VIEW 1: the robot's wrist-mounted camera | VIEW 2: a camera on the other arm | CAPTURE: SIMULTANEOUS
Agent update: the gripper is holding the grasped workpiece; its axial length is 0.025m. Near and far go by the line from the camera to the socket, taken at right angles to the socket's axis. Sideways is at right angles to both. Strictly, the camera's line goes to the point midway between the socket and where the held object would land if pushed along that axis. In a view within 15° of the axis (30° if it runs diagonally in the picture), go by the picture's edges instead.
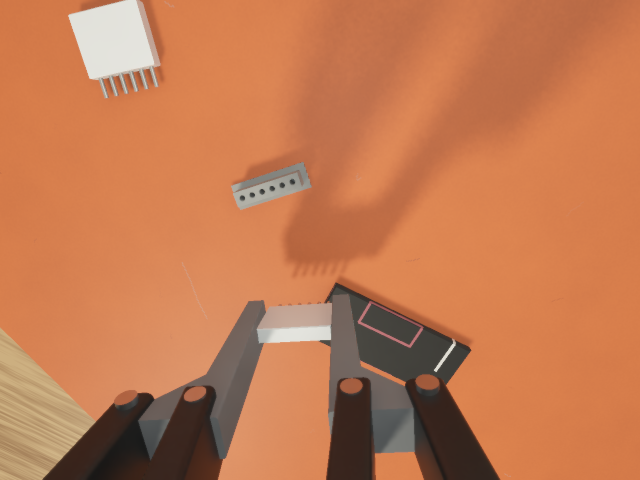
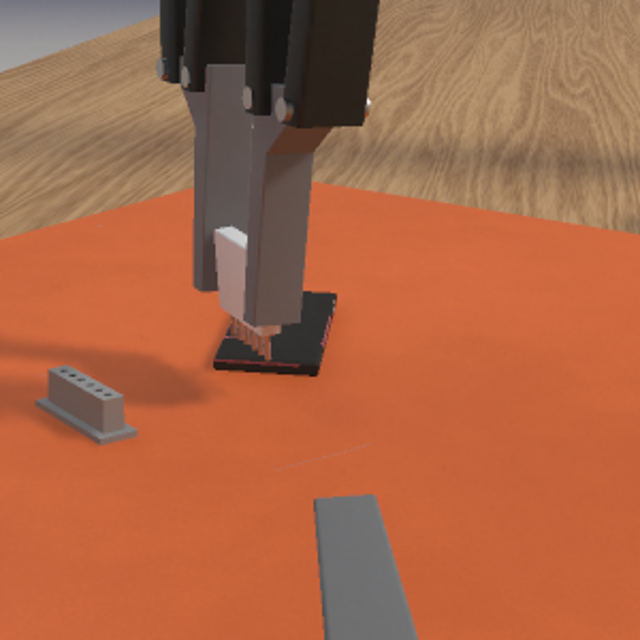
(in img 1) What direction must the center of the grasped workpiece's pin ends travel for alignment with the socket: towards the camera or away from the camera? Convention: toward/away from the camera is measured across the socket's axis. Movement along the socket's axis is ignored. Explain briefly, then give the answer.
Img 1: leading end at [304, 304], socket at [267, 190]
Img 2: leading end at [251, 346], socket at [84, 382]
Let g be the gap along the axis, d the offset away from img 1's camera, and s the offset to the right in img 1
s ≈ 27.0 mm
In img 1 it looks 17.6 mm out along the axis: 0.25 g + 0.88 d - 0.4 s = 17.6
In img 2 it looks 7.3 mm out along the axis: 0.94 g - 0.06 d + 0.33 s = 7.3
Solving: g = 0.3 mm, d = 32.2 mm
Answer: towards

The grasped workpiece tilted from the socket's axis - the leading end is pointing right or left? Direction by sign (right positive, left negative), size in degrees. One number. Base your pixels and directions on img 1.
4

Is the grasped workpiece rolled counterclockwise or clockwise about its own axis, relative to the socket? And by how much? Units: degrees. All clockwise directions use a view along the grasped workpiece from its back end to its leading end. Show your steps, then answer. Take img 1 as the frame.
Across its leading end, its midline runs from [278, 305] to [330, 302]
Matched to the socket, that would run from [280, 310] to [329, 297]
So it's rolled about 12° clockwise
Answer: 12° clockwise

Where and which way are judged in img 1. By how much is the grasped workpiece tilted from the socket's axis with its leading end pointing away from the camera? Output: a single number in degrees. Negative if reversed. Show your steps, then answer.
Leading end at [304, 304]
20 mm back along its center line: [296, 327]
If it were straight, that would be at [298, 334]
The difference has a component of 4.7 px towards the camera
At about 2.92 px/mm, that's 4.7 / 2.92 = 1.6 mm
Its back end leans asin(1.6 / 20) = 5° that way, so its leading end points away from the camera
Answer: 5
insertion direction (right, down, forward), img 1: [0.06, -0.29, 0.95]
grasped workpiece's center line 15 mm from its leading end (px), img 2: [246, 282]
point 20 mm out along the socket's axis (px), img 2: [83, 288]
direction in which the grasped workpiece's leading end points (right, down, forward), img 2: [0.08, 0.94, 0.34]
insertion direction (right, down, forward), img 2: [-0.01, 0.96, 0.29]
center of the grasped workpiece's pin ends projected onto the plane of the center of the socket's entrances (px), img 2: [251, 348]
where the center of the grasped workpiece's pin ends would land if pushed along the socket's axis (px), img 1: [304, 303]

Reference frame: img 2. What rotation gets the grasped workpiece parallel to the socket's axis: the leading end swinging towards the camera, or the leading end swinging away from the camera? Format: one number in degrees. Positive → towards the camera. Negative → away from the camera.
3

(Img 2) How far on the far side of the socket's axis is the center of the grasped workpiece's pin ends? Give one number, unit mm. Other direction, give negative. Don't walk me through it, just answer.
22.6

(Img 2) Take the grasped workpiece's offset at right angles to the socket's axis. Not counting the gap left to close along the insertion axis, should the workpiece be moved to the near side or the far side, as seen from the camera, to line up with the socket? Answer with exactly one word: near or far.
near
